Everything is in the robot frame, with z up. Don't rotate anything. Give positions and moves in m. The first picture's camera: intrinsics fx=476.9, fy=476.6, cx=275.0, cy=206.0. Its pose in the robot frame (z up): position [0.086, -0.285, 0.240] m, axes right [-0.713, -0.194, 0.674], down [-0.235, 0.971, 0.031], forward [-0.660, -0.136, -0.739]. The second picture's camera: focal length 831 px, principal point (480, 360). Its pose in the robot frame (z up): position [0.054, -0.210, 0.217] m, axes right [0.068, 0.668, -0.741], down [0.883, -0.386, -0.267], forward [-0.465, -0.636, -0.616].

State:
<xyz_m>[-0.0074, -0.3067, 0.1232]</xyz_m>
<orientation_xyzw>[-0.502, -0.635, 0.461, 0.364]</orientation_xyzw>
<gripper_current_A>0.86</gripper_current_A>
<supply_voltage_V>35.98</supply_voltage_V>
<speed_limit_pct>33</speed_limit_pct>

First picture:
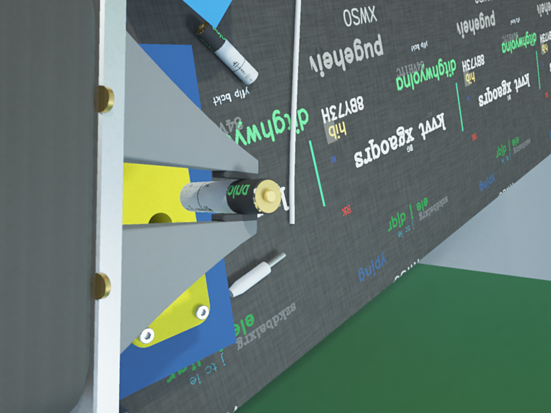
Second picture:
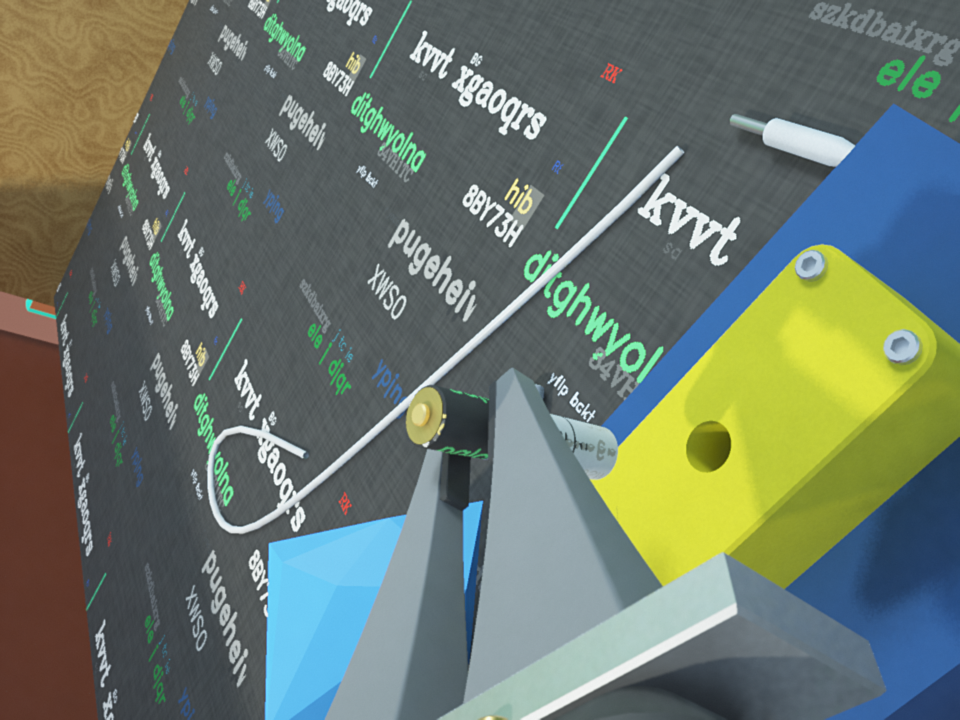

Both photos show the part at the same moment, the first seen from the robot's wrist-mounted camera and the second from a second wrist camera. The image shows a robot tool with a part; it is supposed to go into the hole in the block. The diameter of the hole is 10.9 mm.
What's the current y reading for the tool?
-0.3067 m
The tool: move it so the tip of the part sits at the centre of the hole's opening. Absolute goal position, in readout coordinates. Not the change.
[-0.0096, -0.2951, 0.1016]
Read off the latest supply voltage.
35.98 V
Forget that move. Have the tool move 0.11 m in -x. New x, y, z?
[-0.1174, -0.3067, 0.1232]
